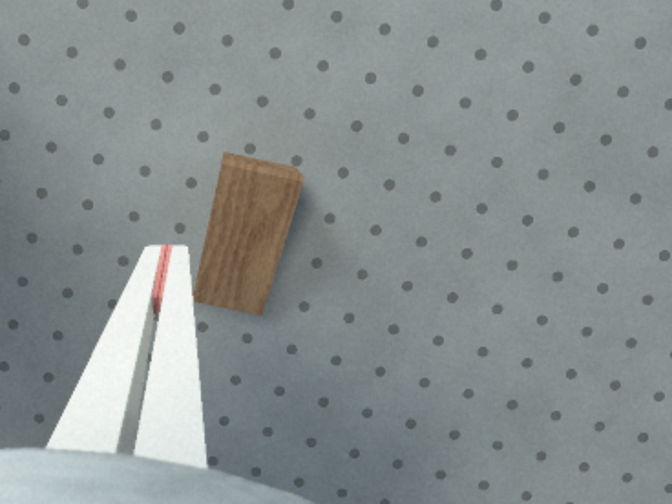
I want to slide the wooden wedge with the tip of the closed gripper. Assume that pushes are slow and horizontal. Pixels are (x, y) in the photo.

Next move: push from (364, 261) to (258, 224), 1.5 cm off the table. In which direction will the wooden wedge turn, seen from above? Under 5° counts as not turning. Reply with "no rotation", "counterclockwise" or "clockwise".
no rotation
